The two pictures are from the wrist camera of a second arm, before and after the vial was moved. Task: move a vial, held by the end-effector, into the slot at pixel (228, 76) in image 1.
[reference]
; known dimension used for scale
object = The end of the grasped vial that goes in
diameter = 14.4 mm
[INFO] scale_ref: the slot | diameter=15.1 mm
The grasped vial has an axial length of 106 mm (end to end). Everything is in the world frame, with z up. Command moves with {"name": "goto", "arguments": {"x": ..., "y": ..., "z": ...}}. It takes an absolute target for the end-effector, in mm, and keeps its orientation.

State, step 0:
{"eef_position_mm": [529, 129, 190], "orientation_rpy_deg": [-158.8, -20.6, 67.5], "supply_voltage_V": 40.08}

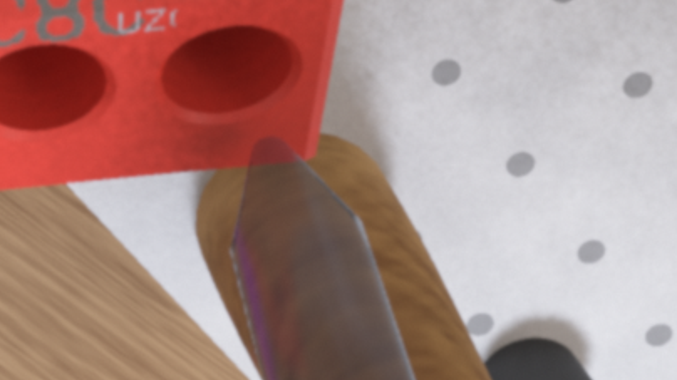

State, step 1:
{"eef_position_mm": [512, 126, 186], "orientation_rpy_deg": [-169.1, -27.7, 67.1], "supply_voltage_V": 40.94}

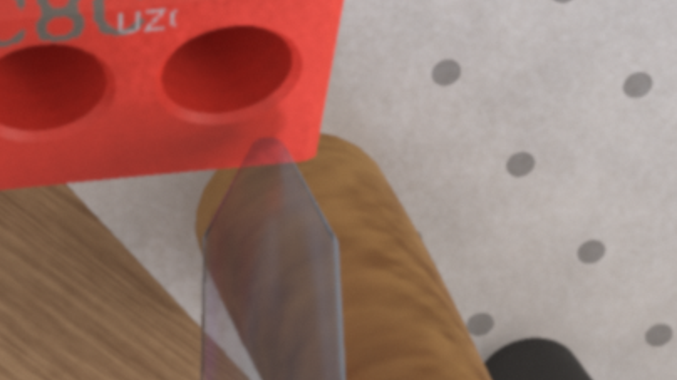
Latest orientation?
[-169.1, -27.7, 67.1]
